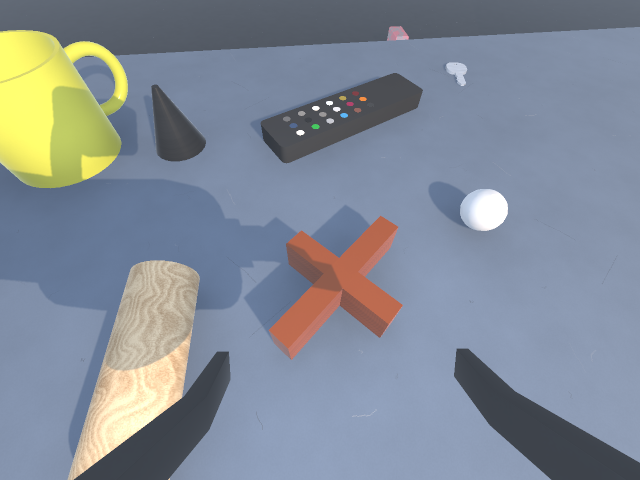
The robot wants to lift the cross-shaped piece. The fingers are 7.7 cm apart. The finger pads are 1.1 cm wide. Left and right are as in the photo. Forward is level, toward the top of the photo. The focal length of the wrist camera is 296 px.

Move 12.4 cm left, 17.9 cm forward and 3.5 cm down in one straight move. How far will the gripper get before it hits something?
All the way

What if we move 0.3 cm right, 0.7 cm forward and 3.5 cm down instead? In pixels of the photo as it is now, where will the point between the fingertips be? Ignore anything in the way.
(342, 363)

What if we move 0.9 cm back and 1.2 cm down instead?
(341, 396)

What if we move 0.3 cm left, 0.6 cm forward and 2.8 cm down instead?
(331, 362)

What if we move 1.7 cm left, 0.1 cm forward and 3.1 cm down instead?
(298, 376)

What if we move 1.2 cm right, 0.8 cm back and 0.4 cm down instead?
(379, 391)

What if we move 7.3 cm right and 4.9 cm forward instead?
(506, 246)

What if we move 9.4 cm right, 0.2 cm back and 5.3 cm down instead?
(526, 391)

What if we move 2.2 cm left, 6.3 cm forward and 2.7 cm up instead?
(283, 173)
